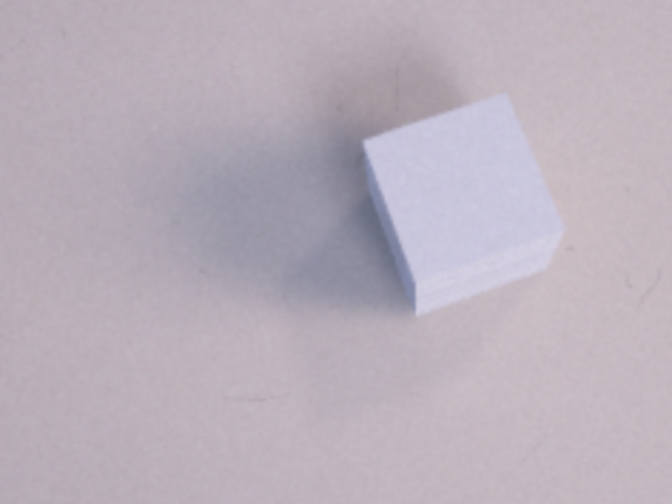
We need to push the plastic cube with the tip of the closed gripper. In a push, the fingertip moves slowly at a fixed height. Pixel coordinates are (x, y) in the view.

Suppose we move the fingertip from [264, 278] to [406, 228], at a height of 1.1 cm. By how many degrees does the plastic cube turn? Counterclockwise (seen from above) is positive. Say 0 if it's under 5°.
0
